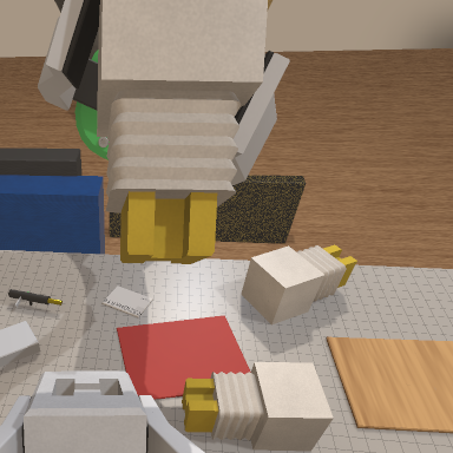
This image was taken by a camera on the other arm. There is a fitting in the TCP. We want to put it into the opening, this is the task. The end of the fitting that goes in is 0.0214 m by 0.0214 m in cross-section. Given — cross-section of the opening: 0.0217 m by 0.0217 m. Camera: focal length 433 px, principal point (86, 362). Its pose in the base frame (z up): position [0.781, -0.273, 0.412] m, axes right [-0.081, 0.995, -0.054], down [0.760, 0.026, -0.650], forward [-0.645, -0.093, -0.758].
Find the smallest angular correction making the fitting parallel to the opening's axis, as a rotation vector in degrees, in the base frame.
[1, 4, 0]
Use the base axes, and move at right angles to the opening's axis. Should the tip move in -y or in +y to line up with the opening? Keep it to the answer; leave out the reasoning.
-y
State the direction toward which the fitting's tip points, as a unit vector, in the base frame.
[0.67, 0.00, -0.74]
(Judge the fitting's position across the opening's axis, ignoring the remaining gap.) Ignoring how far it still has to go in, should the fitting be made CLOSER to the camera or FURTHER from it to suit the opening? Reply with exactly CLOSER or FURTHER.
FURTHER
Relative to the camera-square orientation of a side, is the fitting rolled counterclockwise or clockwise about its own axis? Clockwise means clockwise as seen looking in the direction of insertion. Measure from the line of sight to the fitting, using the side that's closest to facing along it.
counterclockwise
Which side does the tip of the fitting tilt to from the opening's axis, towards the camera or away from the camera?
towards
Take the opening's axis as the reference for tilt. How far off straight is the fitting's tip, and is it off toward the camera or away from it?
4°, toward the camera
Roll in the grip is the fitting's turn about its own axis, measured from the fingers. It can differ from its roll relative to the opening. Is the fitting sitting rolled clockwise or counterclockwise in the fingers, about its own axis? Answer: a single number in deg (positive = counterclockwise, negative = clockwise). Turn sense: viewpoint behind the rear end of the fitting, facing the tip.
0
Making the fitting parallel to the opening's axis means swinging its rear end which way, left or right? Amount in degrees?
left, 1 degree
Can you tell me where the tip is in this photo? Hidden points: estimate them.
(162, 259)
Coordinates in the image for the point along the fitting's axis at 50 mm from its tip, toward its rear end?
(169, 59)
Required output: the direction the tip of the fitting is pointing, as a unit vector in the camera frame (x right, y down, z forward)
[-0.01, 0.99, 0.13]
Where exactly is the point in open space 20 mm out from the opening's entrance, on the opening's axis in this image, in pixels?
(86, 325)
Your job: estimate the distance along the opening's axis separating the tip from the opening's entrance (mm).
39.4 mm
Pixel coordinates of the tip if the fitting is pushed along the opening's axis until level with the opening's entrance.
(159, 400)
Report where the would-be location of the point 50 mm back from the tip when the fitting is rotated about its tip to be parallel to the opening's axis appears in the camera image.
(168, 52)
